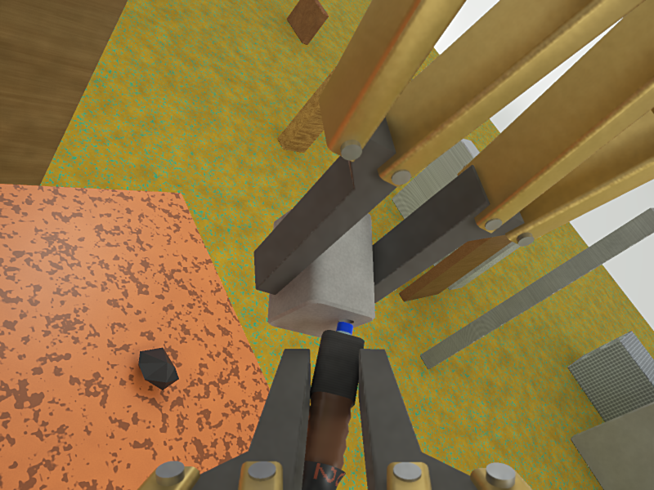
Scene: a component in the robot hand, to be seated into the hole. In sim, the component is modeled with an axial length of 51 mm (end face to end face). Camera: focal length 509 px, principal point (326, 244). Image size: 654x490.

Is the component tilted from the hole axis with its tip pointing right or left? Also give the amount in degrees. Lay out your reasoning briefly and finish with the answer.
Tip at (345, 324)
30 mm back along its center line: (327, 425)
If it were straight, that would be at (346, 430)
The difference has a component of 19.2 px left
At about 3.73 px/mm, that's 19.2 / 3.73 = 5.1 mm
Its back end leans asin(5.1 / 30) = 10° that way, so its tip points right
Answer: right, 10 degrees

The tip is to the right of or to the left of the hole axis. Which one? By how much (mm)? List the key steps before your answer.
Tip at (345, 324), hole at (346, 321)
Gap along the axis ≈ 1.8 mm
Pushed straight in, it lands at (345, 319)
Its miss has a component of 0.9 px left
Scale that way ≈ 3.31 px/mm
Offset = 0.9 / 3.31 = 0.3 mm
Answer: left, 0.3 mm

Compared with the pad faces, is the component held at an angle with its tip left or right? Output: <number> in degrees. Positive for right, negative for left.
10

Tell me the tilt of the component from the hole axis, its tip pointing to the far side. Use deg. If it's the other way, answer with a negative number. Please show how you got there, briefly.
If it were straight, the component would be seen about 71° from end-on
It's seen about 64° from end-on
Its back end leans 71 - 64 = 7° to the near side, so its tip points to the far side
Answer: 7

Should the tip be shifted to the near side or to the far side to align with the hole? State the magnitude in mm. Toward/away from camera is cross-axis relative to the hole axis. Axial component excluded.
far side, 2.2 mm

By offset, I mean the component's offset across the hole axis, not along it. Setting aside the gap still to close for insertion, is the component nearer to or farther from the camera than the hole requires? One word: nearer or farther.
nearer

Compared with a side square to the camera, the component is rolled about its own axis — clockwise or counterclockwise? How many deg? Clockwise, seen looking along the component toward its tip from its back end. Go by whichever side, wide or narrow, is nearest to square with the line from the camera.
Can't tell exactly from this view: somewhere between 31 degrees clockwise and 2 degrees clockwise. I'd look again from closer, or from another side.
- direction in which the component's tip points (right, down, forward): [0.18, -0.80, 0.57]
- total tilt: 13 degrees
